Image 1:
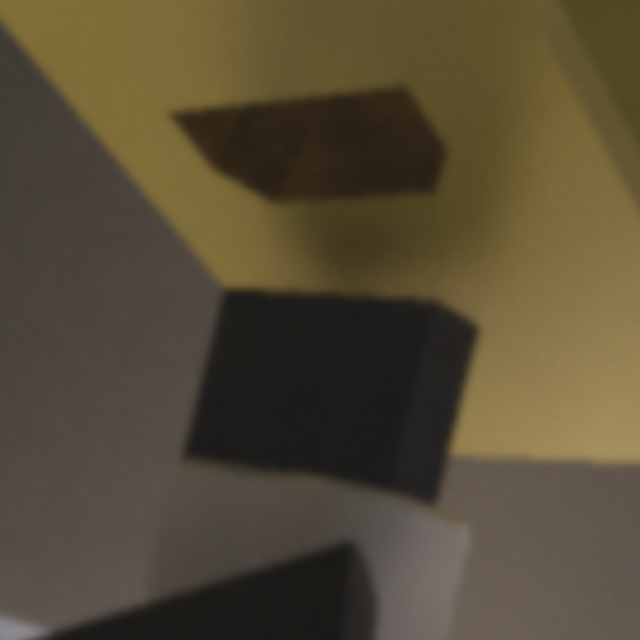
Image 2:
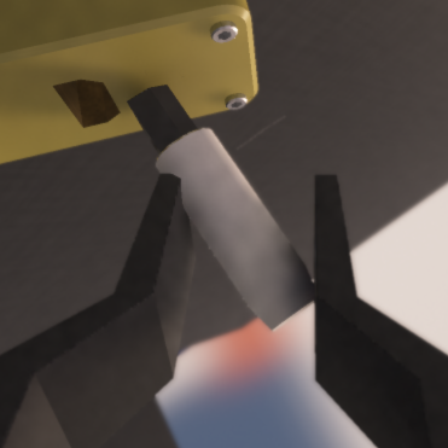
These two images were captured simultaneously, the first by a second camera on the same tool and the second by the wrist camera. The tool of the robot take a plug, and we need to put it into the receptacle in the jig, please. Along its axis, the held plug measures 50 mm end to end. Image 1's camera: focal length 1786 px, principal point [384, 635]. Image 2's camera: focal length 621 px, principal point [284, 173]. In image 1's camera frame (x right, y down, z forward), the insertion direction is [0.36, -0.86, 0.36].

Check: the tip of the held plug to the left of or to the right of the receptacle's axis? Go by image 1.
Right

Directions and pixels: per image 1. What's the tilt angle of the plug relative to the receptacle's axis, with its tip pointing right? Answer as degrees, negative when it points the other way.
-11

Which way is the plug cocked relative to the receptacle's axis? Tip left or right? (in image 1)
Left

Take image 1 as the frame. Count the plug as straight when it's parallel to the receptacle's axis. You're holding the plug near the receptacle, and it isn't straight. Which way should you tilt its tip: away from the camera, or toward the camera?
away

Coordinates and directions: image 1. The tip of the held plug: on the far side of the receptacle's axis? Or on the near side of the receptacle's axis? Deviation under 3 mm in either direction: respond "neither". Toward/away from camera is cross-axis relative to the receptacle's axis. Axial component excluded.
Far side

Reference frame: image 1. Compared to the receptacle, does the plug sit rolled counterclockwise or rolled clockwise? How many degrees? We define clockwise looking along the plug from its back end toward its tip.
1° counterclockwise
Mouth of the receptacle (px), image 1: [317, 150]
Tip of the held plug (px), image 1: [364, 312]
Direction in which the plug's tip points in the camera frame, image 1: [0.24, -0.97, 0.04]
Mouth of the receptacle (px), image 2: [90, 103]
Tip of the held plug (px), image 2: [154, 107]
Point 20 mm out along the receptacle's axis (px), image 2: [106, 195]
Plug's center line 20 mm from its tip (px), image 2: [207, 186]
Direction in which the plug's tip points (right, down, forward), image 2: [-0.57, -0.79, 0.22]
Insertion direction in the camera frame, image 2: [-0.25, -0.90, 0.34]
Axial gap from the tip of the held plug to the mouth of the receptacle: 0.30 cm
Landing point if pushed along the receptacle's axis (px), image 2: [151, 94]
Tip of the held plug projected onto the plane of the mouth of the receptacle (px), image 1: [380, 276]

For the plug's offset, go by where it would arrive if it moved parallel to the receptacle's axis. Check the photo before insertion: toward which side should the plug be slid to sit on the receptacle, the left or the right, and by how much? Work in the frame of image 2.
The left, 12.1 mm
